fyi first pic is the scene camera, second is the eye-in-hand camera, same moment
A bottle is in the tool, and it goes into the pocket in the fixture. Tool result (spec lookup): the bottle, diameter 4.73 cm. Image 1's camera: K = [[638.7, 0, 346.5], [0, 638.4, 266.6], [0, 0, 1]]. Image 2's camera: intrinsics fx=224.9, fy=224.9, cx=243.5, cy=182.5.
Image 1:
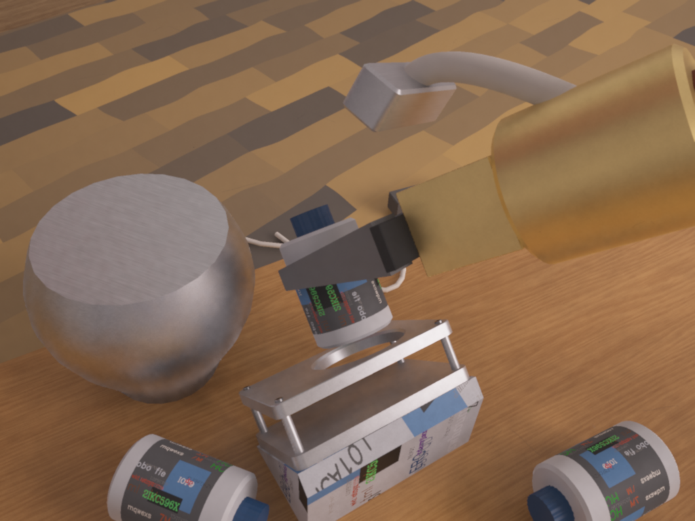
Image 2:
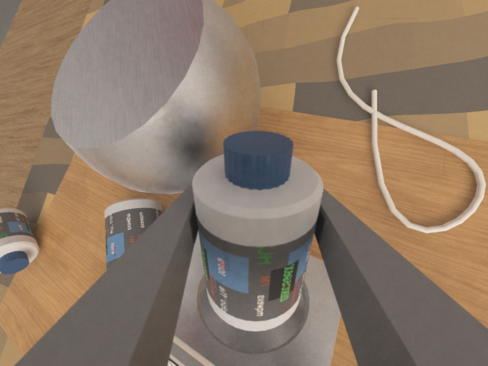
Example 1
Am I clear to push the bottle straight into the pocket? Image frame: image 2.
Yes. It's lined up and straight, so slide it straight in.
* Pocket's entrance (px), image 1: (358, 348)
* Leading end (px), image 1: (356, 333)
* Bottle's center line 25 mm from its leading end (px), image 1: (340, 294)
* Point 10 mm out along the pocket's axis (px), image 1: (352, 332)
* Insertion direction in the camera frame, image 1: [0.36, 0.93, 0.07]
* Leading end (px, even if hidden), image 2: (253, 283)
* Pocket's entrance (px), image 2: (252, 289)
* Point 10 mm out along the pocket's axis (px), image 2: (253, 278)
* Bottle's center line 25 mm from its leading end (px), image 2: (254, 249)
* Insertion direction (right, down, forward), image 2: [0.00, 0.86, 0.51]
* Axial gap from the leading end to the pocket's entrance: 0.0088 m
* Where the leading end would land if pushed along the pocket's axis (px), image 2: (252, 294)
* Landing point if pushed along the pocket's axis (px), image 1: (361, 347)
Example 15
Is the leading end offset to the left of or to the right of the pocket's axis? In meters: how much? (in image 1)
0.0019 m right
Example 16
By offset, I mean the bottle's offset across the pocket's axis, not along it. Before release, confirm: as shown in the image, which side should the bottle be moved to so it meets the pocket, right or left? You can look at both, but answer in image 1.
Left
